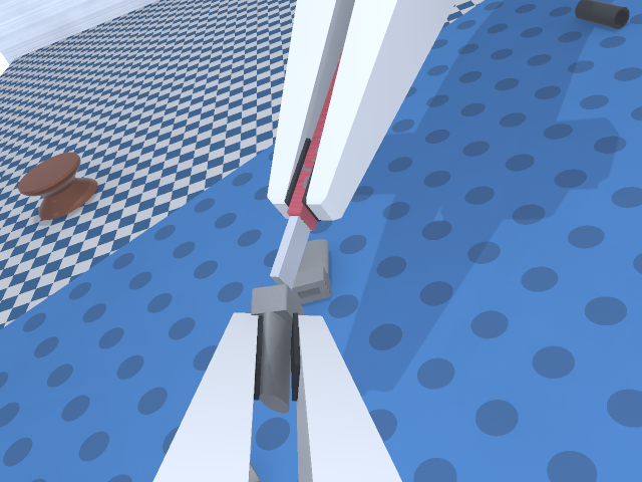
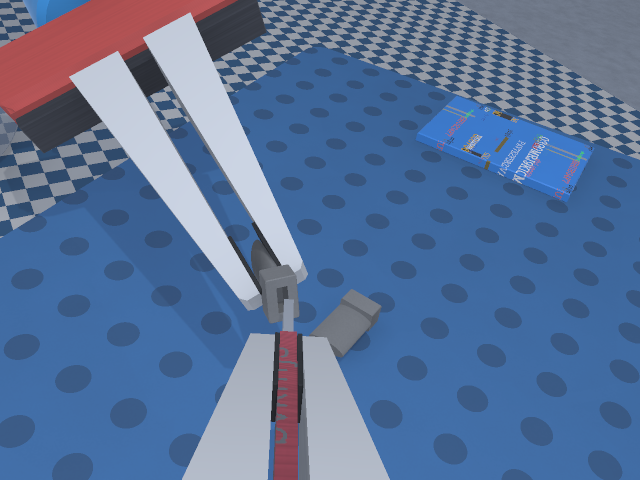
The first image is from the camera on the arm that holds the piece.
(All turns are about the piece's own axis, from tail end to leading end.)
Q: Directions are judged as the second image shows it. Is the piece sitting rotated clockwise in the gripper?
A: Yes

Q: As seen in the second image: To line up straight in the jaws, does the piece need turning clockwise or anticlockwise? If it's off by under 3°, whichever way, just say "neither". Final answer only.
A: Anticlockwise

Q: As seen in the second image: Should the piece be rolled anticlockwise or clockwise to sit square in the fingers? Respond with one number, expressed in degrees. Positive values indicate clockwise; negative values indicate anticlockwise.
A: -21

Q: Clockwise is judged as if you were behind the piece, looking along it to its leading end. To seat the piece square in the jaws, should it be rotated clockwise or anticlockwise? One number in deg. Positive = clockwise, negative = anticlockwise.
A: 21
